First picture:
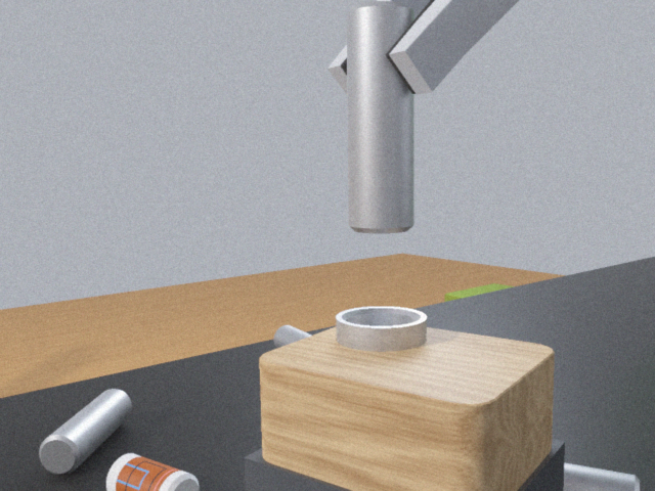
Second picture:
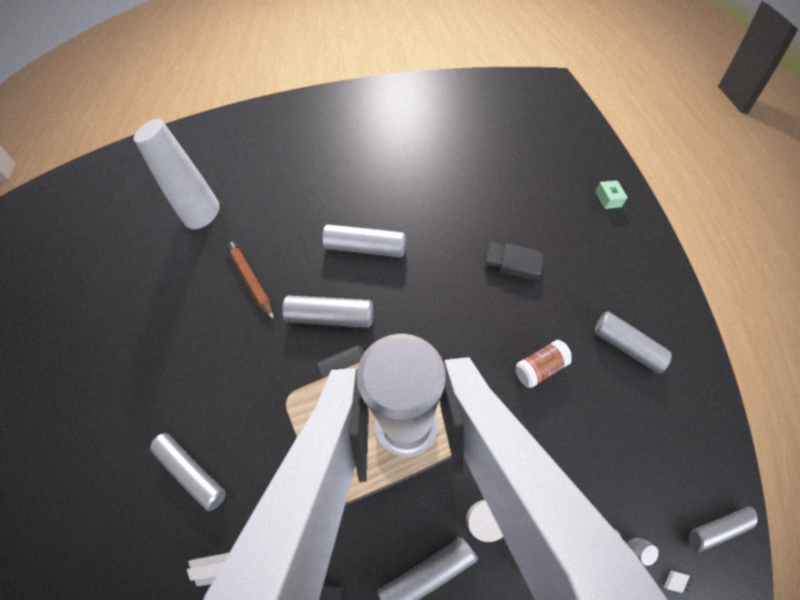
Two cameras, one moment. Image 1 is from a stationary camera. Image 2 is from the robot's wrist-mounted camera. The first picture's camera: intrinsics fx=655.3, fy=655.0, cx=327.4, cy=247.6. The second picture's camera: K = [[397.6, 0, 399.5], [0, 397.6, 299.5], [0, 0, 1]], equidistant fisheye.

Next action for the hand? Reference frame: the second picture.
It's lined up and straight, so push it straight in.
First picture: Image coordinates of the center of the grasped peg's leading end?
(381, 230)
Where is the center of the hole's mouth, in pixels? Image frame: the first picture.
(381, 316)
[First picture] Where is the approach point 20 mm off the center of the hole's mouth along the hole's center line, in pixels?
(380, 261)
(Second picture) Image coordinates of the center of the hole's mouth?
(406, 425)
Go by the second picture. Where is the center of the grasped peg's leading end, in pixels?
(406, 417)
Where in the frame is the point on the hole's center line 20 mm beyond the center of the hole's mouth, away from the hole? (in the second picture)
(405, 419)
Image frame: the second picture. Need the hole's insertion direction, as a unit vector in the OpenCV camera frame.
[0.03, 0.43, 0.90]
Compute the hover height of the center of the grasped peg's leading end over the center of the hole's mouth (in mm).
31.2
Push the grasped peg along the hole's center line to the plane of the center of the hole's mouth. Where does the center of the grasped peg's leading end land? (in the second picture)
(406, 426)
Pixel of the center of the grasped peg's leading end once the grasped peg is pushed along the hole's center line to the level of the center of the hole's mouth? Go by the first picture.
(381, 316)
